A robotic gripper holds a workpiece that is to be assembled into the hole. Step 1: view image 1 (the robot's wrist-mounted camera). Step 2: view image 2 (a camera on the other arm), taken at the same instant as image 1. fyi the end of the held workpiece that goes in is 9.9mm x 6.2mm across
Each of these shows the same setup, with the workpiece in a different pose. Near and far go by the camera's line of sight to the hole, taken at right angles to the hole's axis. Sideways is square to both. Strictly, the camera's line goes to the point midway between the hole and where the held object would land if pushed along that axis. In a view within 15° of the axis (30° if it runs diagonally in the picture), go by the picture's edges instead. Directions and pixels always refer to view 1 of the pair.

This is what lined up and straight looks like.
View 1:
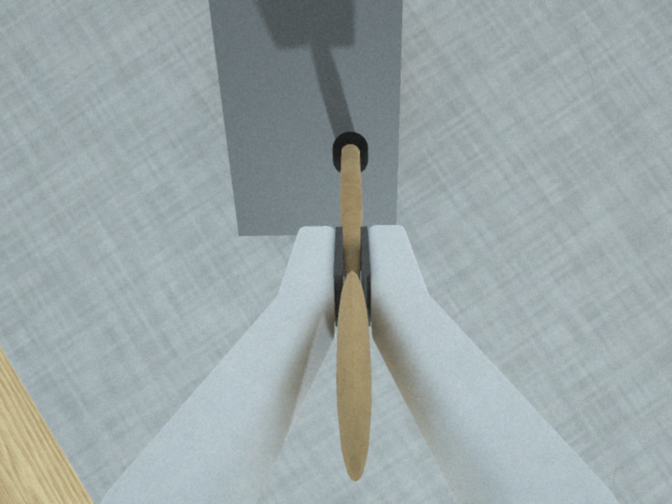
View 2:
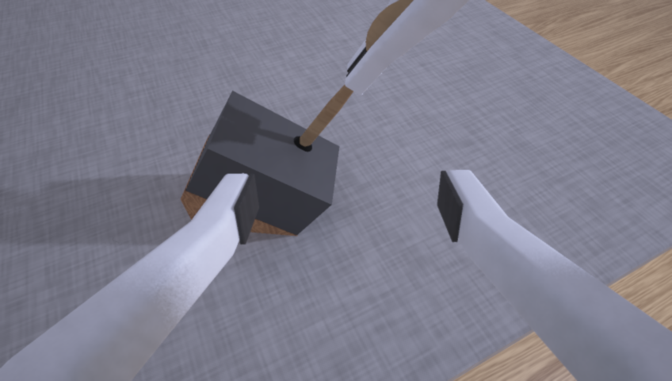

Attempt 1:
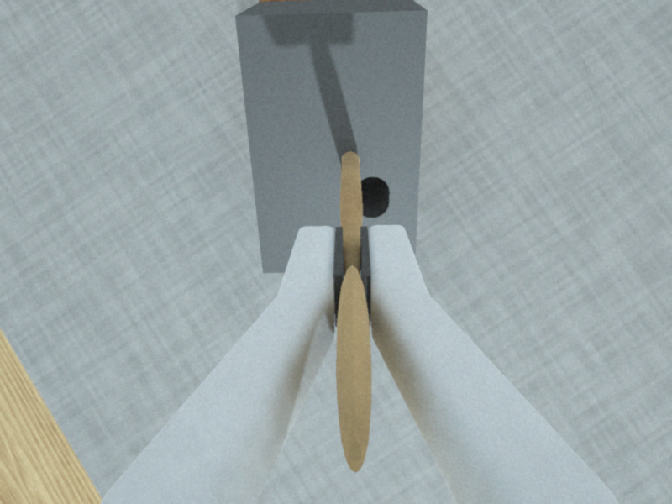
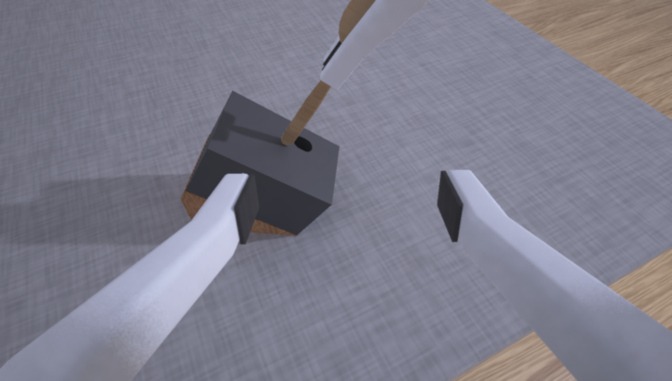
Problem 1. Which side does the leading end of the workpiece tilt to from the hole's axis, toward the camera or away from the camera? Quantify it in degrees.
2° away
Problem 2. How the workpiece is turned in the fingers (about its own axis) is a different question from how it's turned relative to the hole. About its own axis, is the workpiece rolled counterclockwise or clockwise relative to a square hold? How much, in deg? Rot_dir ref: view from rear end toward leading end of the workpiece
0°
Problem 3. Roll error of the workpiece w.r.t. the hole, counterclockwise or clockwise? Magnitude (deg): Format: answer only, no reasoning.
0°
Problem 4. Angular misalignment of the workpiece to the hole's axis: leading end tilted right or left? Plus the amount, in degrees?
0°
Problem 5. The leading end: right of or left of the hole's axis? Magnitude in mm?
7 mm left

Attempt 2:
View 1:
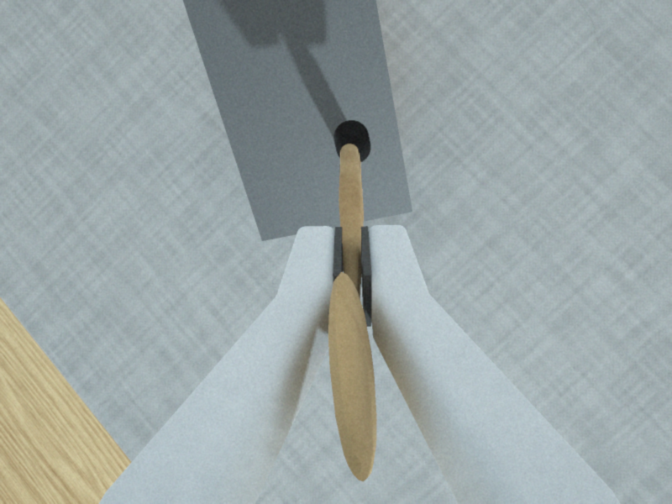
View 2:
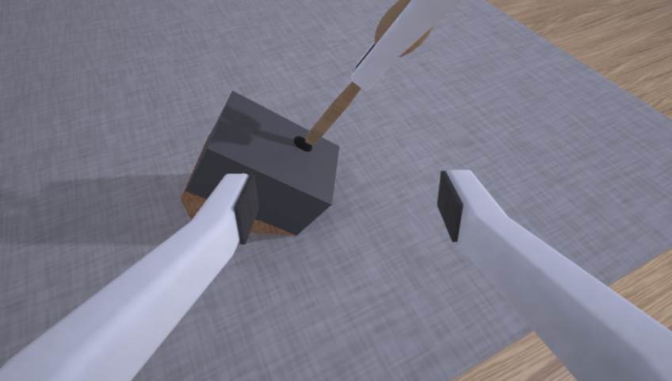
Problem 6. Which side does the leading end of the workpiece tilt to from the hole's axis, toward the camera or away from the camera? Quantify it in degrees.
0°
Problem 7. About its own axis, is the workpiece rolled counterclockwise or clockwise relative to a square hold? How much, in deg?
11° counterclockwise
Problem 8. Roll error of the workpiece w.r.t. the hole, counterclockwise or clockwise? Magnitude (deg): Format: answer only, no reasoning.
0°
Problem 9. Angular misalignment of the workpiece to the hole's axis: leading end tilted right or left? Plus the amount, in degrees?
0°
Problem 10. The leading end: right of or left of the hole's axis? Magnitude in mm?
1 mm left

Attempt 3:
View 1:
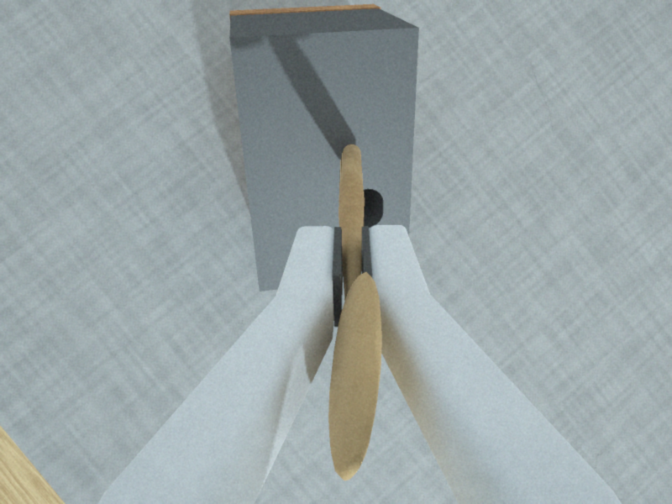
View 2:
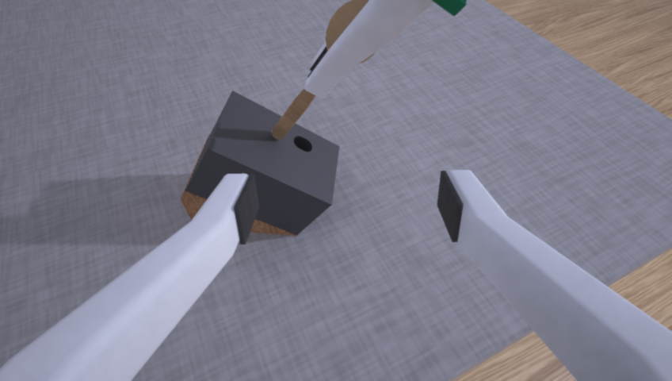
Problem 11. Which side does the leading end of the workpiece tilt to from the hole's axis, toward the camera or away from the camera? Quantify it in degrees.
5° away
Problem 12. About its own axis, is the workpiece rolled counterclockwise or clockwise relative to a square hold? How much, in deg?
15° clockwise
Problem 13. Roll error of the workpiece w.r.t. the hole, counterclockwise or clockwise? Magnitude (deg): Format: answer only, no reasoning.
15° clockwise
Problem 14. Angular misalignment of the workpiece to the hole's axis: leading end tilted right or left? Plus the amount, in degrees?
9° right

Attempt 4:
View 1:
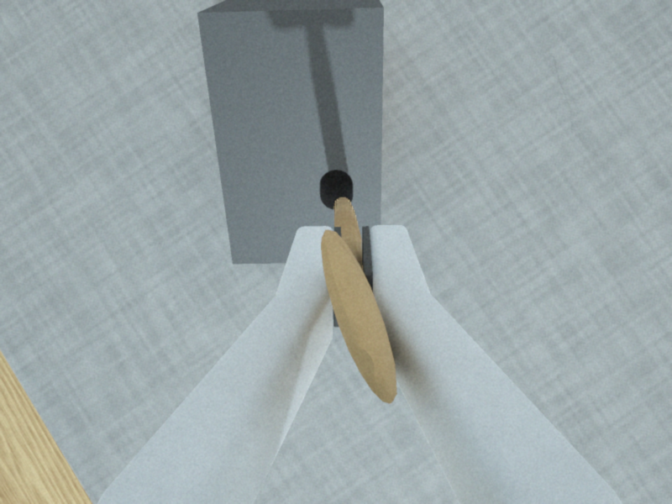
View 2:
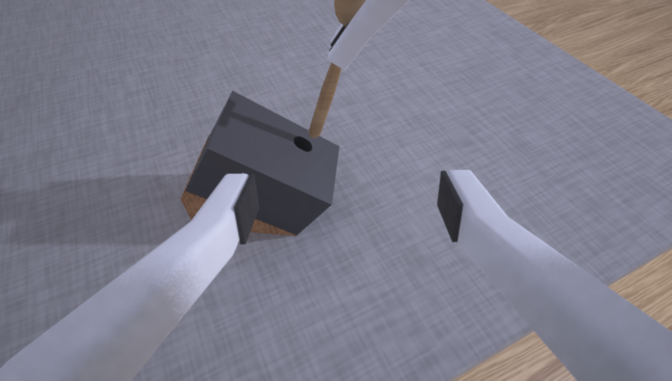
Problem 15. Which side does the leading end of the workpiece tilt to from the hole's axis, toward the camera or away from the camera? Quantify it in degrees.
16° away
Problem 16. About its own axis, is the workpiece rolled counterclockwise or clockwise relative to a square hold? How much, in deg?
22° counterclockwise
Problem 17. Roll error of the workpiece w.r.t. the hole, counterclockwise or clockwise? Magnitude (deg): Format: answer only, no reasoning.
22° counterclockwise
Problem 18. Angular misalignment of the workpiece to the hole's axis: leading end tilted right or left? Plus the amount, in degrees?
1° left
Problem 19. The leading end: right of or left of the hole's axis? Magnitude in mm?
3 mm right

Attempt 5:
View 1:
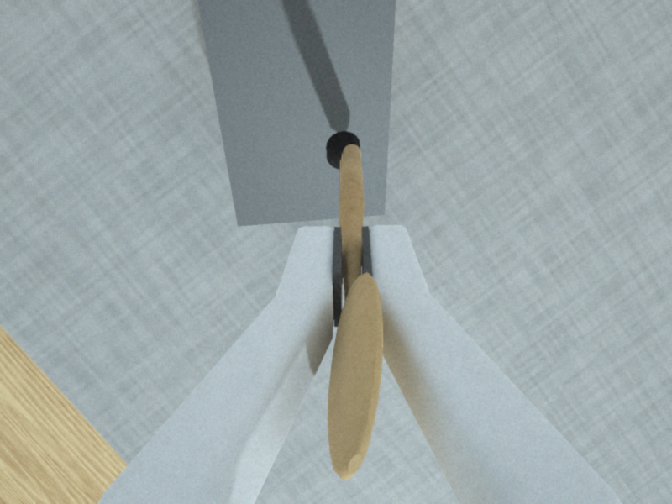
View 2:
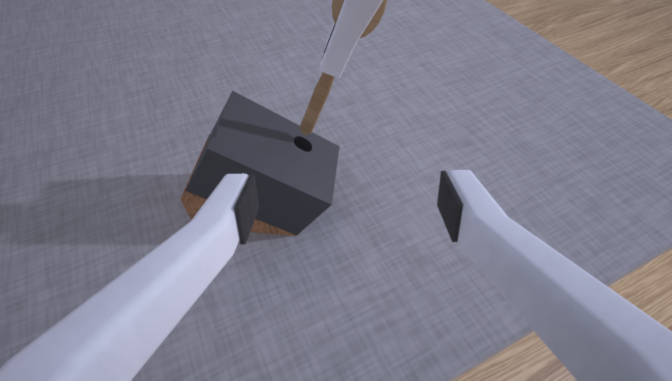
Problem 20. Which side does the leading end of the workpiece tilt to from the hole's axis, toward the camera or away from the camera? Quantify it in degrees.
14° away
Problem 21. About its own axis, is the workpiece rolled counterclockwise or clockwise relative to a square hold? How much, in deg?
16° clockwise
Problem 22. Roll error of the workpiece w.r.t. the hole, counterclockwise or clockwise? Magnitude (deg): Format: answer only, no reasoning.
16° clockwise
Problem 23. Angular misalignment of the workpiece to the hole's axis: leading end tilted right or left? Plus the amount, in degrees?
4° right
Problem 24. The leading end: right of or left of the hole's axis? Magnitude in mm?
2 mm right
